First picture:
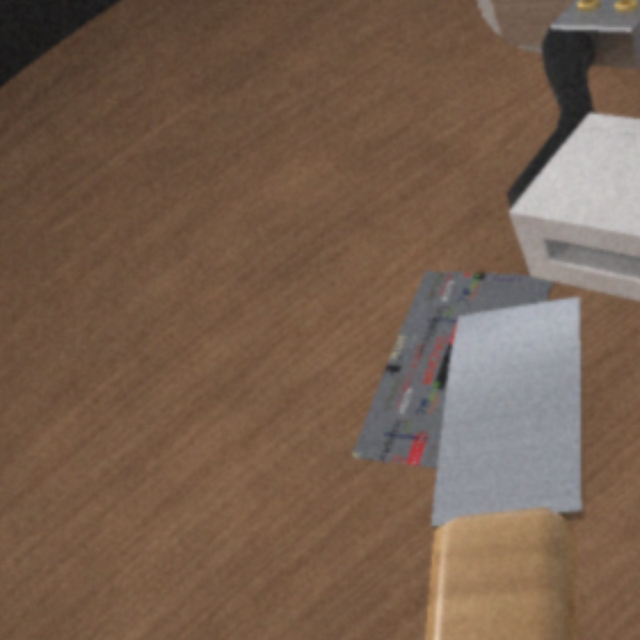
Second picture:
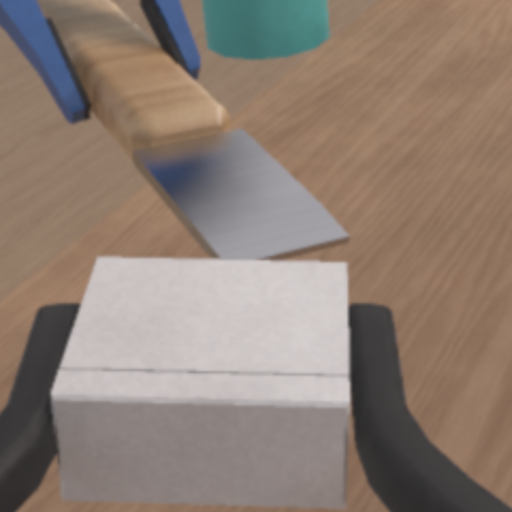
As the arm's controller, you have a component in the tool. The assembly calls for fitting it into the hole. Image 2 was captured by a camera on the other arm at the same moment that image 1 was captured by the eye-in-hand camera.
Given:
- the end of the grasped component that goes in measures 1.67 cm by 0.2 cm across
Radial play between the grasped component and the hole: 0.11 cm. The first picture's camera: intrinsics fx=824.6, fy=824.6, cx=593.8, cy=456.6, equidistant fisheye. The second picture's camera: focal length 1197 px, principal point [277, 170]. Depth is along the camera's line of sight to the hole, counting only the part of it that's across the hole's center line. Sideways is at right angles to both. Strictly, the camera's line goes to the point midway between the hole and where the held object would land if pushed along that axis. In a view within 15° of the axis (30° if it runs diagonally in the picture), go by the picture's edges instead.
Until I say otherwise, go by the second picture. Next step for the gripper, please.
Tilt the component's back end 28° right, pivoting on its tip. Shift the component 7.0 mm left and 1.1 mm to the far side. Then push it straight in.
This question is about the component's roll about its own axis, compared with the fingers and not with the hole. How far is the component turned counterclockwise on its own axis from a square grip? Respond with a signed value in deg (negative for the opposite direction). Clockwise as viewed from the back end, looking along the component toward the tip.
10
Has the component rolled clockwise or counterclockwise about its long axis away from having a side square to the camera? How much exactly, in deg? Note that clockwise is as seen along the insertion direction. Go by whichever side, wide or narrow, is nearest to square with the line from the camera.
counterclockwise, 36°
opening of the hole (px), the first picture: [605, 262]
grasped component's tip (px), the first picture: [518, 309]
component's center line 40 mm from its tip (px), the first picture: [504, 587]
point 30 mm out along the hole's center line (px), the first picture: [492, 436]
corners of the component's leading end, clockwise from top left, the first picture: [458, 316], [578, 297], [580, 302], [461, 321]
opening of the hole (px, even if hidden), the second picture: [223, 308]
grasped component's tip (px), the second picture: [289, 254]
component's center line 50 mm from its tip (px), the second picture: [144, 98]
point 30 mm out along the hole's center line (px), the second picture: [241, 185]
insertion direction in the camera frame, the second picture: [-0.04, 0.45, -0.89]
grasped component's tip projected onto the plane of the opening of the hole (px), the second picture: [286, 306]
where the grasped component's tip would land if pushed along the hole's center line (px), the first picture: [559, 251]
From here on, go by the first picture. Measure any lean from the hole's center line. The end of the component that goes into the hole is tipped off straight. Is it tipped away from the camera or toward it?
away
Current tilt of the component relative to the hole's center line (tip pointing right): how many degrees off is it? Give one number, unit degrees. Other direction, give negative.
-22
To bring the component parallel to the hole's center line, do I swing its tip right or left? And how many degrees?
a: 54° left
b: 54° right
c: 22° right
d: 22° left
c
